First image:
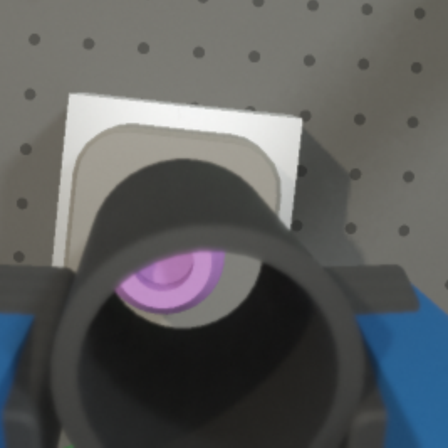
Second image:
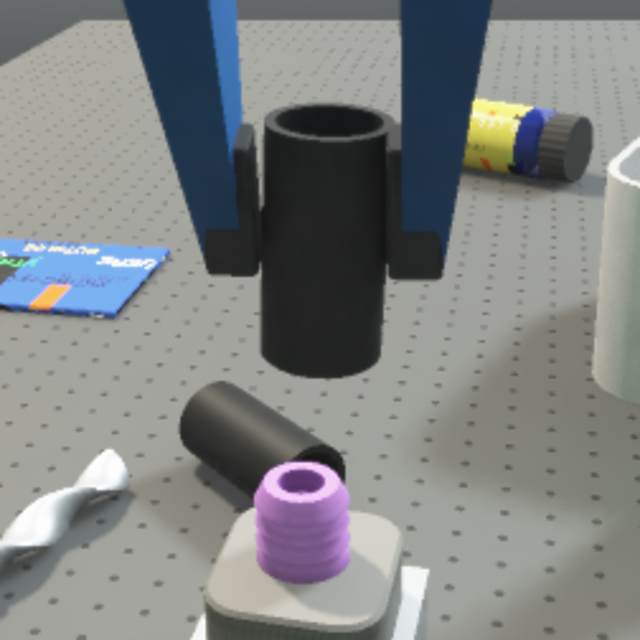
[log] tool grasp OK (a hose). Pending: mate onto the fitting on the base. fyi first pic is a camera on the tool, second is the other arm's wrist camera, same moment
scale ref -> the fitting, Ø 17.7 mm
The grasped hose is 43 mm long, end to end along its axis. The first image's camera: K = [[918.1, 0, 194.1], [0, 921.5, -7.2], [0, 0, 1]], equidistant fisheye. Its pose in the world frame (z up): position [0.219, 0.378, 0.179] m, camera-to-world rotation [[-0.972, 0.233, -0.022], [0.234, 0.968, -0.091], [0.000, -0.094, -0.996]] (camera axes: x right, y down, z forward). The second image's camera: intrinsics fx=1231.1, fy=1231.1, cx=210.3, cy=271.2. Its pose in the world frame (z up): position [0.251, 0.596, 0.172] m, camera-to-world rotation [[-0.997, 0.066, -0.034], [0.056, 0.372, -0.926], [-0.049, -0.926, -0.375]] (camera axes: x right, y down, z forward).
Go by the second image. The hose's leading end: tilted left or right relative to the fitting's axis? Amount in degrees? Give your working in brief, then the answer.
Leading end at [320, 350]
30 mm back along its center line: [326, 193]
If it were straight, that would be at [317, 192]
The difference has a component of 8.9 px right
At about 5.9 px/mm, that's 8.9 / 5.9 = 1.5 mm
Its back end leans asin(1.5 / 30) = 3° that way, so its leading end points left
So: left, 3°
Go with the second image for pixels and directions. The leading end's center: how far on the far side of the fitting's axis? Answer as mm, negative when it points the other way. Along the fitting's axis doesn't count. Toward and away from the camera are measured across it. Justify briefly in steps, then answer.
Leading end at [320, 350], fitting at [301, 481]
Gap along the axis ≈ 23.9 mm
Pushed straight on, it lands at [322, 465]
Its miss has a component of 15.4 px to the far side
Scale that way ≈ 2.86 px/mm
Offset = 15.4 / 2.86 = 5.4 mm
So: 5.4
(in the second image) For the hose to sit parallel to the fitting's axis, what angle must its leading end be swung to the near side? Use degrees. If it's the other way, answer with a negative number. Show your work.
If it were straight, the hose would be seen about 64° from end-on
It's seen about 63° from end-on
Its back end leans 64 - 63 = 1° to the near side, so its leading end points to the far side
So: 1
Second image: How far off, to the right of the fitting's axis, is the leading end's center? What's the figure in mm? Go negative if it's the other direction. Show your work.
Leading end at [320, 350], fitting at [301, 481]
Gap along the axis ≈ 23.9 mm
Pushed straight on, it lands at [322, 465]
Its miss has a component of 21.1 px right
Scale that way ≈ 5.42 px/mm
Offset = 21.1 / 5.42 = 3.9 mm
So: 3.9
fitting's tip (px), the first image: [162, 260]
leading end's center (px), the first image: [183, 252]
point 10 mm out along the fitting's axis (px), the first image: [159, 275]
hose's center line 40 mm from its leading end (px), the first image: [206, 364]
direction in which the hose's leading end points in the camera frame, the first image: [-0.05, 0.07, 1.00]
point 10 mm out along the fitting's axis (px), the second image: [300, 433]
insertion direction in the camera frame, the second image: [0.05, 0.93, 0.38]
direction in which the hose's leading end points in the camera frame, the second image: [0.00, 0.92, 0.40]
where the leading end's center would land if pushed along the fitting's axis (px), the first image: [185, 220]
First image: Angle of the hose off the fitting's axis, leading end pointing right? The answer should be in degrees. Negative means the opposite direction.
-3
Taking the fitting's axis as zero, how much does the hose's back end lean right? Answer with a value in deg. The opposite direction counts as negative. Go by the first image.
3
